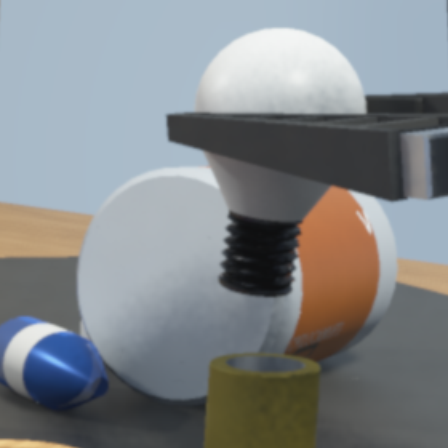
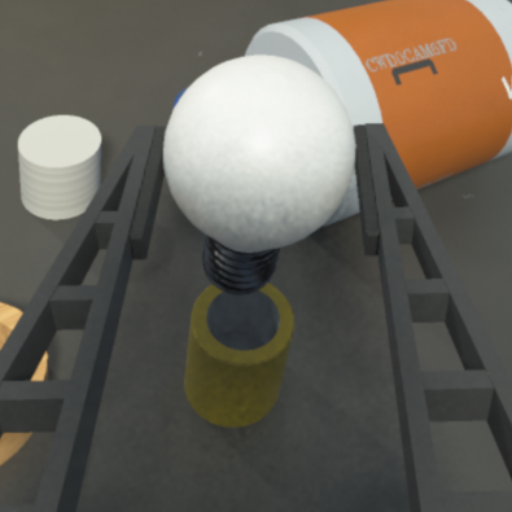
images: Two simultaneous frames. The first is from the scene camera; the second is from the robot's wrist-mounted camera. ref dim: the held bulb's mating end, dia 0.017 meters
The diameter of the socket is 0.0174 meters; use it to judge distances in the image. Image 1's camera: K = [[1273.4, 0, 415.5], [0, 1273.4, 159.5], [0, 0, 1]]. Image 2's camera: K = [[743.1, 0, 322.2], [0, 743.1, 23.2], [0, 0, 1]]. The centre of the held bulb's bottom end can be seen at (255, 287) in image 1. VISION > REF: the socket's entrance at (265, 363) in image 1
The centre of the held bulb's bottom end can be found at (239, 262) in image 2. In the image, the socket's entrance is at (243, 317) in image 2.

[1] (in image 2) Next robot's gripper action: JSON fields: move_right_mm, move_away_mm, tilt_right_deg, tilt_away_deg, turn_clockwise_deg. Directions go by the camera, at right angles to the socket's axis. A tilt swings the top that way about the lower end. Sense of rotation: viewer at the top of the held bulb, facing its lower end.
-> {"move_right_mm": 3.0, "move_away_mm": -1.4, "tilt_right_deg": -1, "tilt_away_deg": 8, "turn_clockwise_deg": 0}

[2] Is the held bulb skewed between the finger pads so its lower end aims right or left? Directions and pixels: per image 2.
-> Left
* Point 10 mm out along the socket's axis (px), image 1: (268, 318)
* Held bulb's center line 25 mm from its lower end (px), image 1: (271, 176)
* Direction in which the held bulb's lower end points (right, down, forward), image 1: [-0.16, 0.98, 0.14]
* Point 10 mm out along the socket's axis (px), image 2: (248, 289)
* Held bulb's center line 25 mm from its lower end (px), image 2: (252, 194)
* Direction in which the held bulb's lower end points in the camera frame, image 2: [-0.18, 0.76, 0.62]
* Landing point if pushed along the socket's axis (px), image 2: (231, 310)
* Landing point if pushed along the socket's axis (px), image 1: (250, 363)

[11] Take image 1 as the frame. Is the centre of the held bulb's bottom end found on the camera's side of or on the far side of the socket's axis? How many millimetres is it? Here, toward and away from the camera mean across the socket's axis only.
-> 0.2 mm to the camera's side
